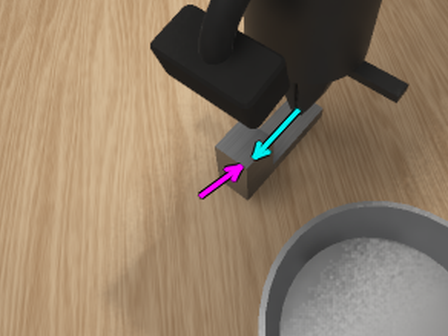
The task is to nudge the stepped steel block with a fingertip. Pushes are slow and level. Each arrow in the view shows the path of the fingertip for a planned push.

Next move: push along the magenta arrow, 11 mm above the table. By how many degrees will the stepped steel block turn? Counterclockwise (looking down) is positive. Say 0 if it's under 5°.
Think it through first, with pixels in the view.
The push goes from (201, 195) to (239, 167).
In the view, it goes mostly right.
The center of mass is at (260, 148).
The push's line passes through the center of mass.
Pushing right, through the center of mass, slides it with almost no turn.
Answer: 0
